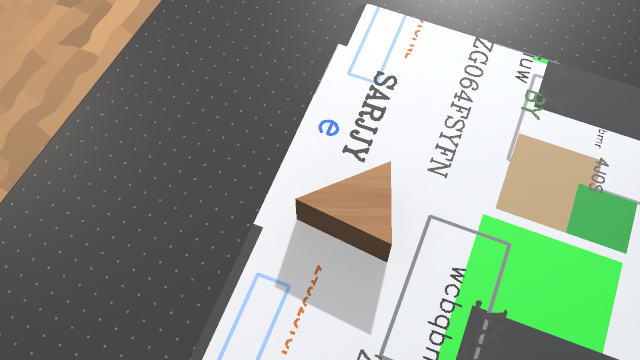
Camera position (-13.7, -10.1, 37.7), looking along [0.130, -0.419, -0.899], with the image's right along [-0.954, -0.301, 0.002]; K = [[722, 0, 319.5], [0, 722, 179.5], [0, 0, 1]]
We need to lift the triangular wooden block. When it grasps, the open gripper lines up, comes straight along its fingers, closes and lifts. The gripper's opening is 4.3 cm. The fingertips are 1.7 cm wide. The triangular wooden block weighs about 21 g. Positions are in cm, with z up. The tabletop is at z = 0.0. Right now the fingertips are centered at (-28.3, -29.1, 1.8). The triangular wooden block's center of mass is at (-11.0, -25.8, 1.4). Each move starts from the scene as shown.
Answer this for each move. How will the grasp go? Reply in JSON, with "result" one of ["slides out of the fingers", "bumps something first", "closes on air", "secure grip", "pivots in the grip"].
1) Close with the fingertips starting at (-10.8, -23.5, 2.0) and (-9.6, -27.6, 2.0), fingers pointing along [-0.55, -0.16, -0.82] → {"result": "secure grip"}
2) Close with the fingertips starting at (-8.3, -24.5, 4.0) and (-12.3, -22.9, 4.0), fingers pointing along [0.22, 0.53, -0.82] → {"result": "closes on air"}
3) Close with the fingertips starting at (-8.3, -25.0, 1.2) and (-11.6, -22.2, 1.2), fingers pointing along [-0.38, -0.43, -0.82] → {"result": "bumps something first"}
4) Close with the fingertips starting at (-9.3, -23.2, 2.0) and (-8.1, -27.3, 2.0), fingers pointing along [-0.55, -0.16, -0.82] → {"result": "secure grip"}
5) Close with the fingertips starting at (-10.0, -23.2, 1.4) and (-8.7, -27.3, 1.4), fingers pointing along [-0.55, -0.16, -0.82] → {"result": "secure grip"}
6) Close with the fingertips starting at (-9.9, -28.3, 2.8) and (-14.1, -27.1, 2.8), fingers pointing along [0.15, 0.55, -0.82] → {"result": "slides out of the fingers"}
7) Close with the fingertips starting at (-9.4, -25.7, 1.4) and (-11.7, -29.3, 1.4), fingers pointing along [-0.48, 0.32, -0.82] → {"result": "bumps something first"}
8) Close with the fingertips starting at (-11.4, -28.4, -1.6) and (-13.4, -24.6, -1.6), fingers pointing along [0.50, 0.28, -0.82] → {"result": "bumps something first"}
